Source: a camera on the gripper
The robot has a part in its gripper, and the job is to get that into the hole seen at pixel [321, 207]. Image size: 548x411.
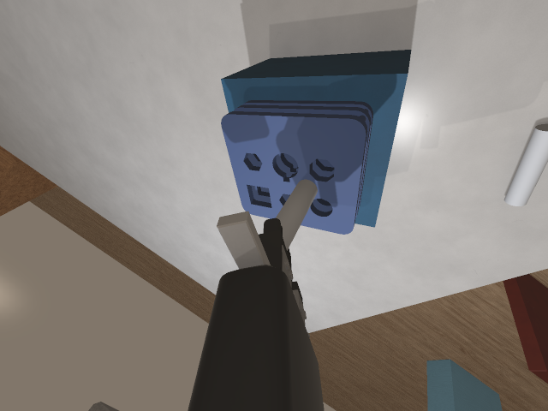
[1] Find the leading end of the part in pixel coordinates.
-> [307, 188]

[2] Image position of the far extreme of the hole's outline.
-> [317, 215]

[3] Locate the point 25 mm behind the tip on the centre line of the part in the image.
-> [296, 206]

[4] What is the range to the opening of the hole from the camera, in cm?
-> 20.6 cm

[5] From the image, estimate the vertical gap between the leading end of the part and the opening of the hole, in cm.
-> 0.0

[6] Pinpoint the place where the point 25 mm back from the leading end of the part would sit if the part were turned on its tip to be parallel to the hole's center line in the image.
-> [296, 206]

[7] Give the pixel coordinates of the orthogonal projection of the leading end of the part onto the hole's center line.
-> [321, 208]

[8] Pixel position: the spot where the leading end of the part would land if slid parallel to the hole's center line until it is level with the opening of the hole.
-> [307, 188]

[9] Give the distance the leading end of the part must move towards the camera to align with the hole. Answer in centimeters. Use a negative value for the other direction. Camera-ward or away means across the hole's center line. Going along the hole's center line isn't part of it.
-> -1.2

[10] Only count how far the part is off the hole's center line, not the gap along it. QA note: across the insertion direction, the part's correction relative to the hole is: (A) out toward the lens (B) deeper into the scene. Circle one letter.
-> B

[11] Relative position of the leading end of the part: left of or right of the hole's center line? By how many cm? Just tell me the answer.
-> 1.8 cm left

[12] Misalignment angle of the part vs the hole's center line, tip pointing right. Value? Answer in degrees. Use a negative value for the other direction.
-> 0.0
